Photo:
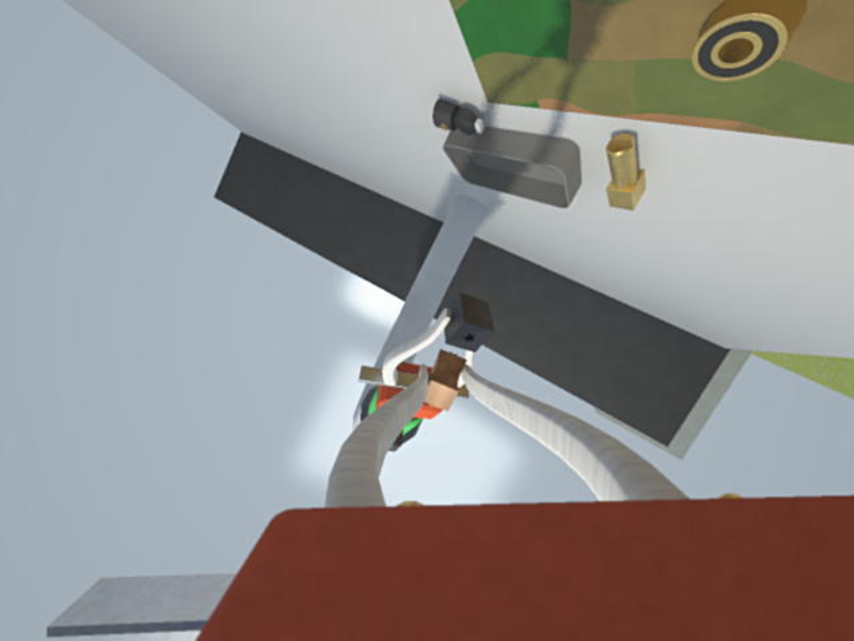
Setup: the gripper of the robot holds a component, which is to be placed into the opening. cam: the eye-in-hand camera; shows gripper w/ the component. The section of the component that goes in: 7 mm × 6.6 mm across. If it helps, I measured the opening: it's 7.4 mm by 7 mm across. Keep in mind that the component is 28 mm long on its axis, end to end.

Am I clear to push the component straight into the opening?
No. Tilt the component's tail end 17° to the right and 12° further from the camera, pivoting on its leading end. Roll it 14° clockwise, as seen from its tail end. Move the component 10.8 mm to the right and 2.1 mm nearer to the camera. Then push it straight in.
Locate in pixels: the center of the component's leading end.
(452, 356)
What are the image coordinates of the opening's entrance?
(469, 338)
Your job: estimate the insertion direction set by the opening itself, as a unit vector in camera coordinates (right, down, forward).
[-0.03, -0.73, 0.68]
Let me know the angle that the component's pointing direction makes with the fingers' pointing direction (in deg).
39
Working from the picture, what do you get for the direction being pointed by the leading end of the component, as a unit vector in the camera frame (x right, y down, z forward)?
[0.30, -0.59, 0.75]
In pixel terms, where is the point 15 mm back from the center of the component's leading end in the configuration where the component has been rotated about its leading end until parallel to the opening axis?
(454, 379)
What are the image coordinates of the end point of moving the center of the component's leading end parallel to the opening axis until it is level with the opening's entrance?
(450, 342)
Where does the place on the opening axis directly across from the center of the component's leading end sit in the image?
(471, 351)
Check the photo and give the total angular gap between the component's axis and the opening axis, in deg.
21
